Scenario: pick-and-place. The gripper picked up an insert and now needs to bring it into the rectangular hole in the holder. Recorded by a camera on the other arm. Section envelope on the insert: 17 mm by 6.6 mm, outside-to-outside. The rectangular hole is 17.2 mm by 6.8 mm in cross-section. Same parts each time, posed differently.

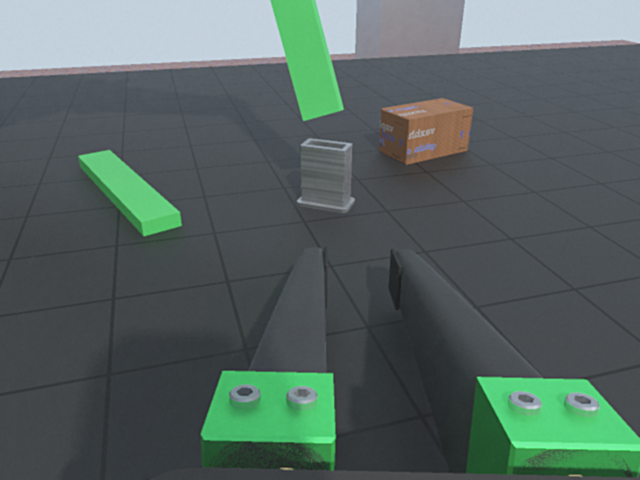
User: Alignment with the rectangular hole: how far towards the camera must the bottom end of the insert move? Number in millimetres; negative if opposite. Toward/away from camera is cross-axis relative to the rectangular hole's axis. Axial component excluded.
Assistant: -4

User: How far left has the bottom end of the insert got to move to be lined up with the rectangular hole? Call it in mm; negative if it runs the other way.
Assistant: -1

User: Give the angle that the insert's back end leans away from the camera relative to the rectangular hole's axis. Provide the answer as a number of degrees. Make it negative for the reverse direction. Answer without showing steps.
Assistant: 14.8
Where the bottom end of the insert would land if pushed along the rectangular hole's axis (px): [323, 147]

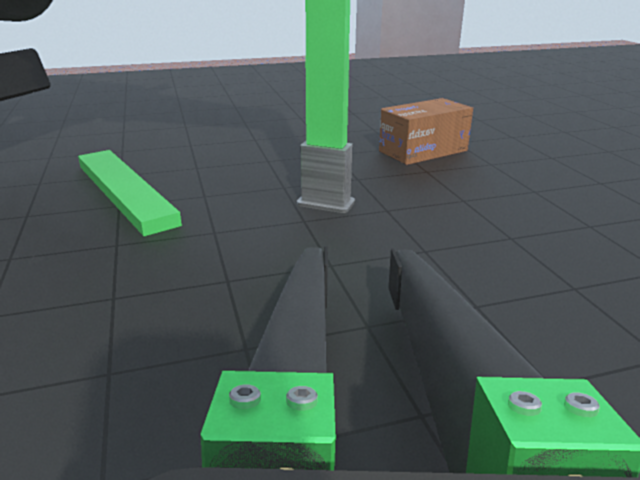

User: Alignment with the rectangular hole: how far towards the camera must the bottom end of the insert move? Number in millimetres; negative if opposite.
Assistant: 0

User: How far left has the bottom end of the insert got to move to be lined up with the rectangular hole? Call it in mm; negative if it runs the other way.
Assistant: 0

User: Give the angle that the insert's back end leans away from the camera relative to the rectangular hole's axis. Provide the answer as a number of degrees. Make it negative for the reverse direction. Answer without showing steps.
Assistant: 0.0
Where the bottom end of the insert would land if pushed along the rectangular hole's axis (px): [326, 144]

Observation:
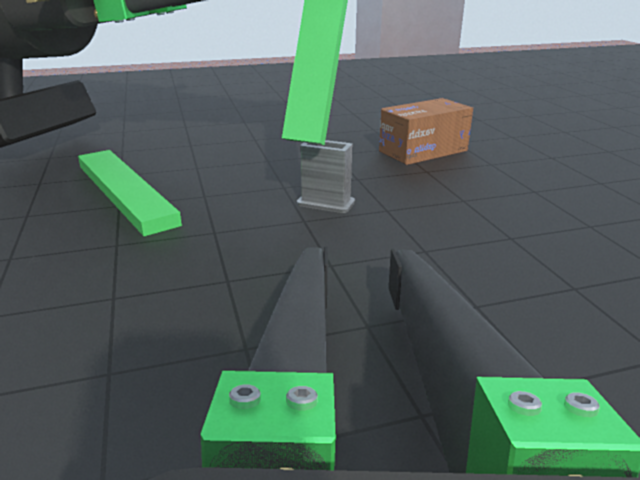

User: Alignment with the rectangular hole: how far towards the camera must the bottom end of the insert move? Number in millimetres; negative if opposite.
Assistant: -13

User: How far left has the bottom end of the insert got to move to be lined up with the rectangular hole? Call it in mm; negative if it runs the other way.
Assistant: -10

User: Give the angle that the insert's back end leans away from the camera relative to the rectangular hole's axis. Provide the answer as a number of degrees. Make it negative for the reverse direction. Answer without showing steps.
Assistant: 25.3
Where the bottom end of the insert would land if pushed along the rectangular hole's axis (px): [303, 154]

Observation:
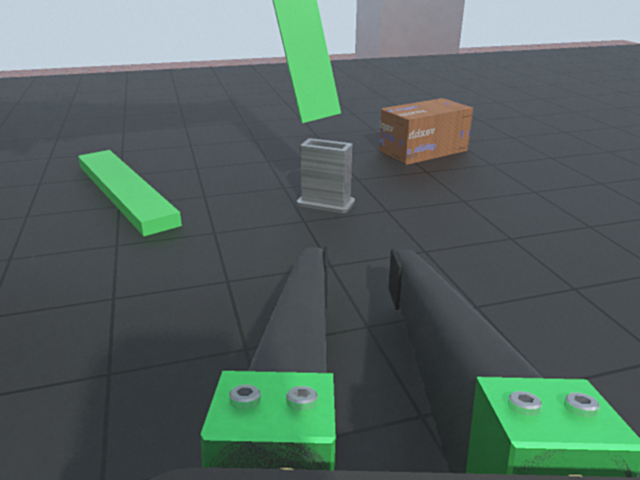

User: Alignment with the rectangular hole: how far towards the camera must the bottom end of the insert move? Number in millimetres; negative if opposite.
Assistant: -4

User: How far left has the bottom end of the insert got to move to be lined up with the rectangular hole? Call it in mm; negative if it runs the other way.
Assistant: -3

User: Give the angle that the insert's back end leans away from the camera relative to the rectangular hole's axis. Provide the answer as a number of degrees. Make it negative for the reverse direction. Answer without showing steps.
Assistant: 7.0
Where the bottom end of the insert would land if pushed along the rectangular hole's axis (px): [320, 147]

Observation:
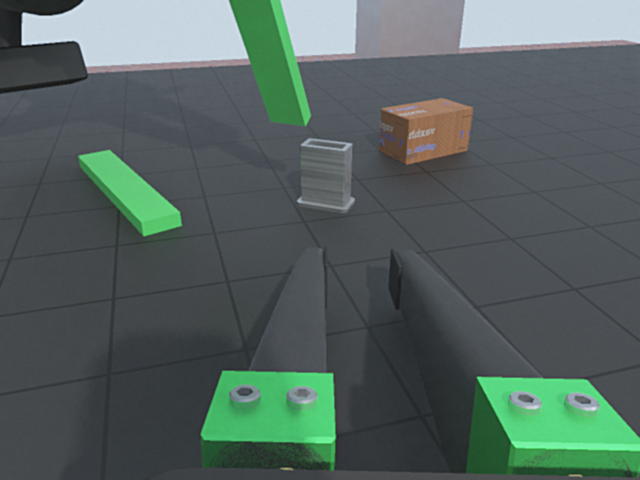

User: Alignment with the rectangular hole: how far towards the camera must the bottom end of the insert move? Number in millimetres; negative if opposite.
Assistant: 1

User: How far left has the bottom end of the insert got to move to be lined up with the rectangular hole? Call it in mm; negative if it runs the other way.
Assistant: -16

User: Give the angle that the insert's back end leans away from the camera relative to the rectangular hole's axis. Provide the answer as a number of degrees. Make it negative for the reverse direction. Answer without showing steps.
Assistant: -27.5
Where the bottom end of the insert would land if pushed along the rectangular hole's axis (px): [291, 144]

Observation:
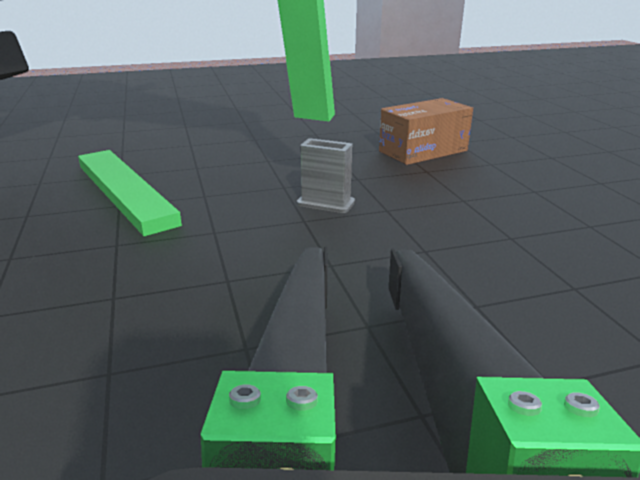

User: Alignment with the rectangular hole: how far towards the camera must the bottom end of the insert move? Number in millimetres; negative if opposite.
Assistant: 5

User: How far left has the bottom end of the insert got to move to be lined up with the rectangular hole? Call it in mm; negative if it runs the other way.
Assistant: -5

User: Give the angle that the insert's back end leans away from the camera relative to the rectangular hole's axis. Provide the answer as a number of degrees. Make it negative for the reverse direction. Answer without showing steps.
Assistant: -12.7
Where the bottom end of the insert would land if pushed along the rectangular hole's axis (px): [314, 141]

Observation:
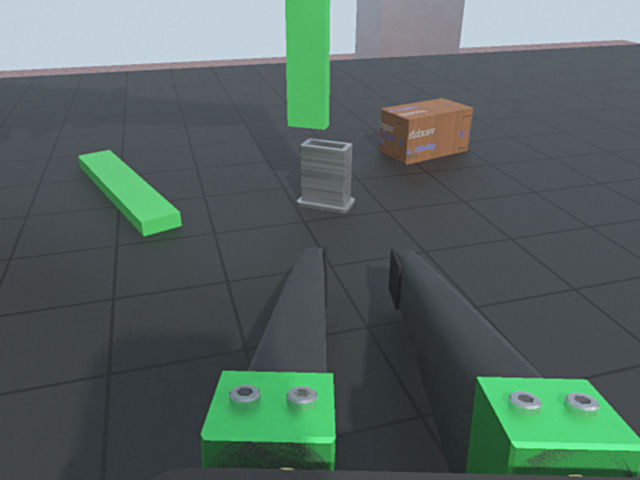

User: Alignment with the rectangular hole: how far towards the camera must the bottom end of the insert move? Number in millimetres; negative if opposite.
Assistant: 0

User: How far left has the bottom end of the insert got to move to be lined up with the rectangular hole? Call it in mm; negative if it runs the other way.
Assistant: -8

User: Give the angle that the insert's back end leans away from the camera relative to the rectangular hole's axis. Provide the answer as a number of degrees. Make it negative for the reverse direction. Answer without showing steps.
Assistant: 0.0
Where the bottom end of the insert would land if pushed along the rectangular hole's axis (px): [308, 144]

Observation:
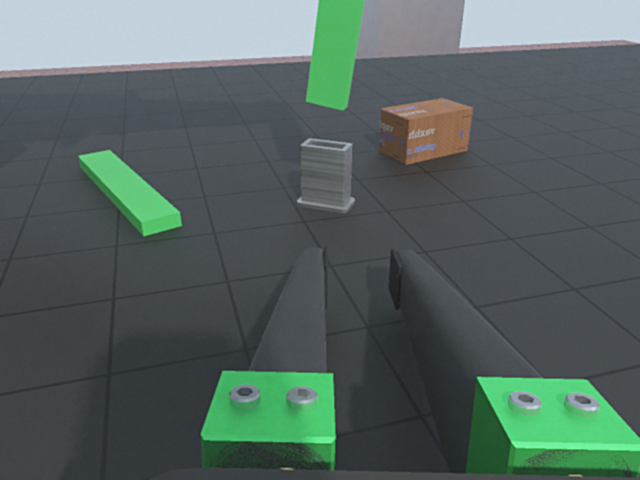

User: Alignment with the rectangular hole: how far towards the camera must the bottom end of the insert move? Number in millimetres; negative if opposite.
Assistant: 0

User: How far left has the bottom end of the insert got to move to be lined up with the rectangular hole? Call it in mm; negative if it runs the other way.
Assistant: 0

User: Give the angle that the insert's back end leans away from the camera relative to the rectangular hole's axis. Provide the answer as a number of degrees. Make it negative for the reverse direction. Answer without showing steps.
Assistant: -2.2
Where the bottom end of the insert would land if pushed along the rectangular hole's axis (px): [326, 144]
